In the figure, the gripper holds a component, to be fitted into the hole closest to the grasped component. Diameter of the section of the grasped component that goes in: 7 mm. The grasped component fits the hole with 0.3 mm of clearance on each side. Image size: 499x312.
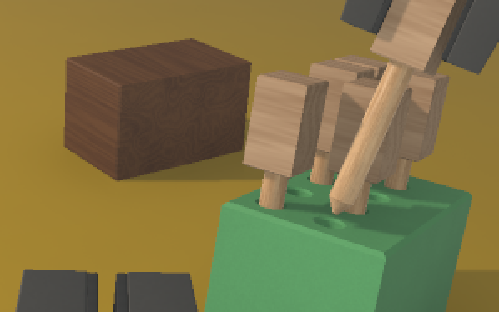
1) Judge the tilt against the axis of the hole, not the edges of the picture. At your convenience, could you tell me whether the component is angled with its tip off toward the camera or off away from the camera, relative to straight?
Toward

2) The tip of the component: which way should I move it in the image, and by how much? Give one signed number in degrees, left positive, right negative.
-12°

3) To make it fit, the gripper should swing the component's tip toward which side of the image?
Right

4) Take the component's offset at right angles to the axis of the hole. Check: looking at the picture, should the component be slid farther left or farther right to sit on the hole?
Farther left

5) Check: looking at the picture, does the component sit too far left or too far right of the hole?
Too far right

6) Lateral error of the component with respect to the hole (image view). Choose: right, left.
Right
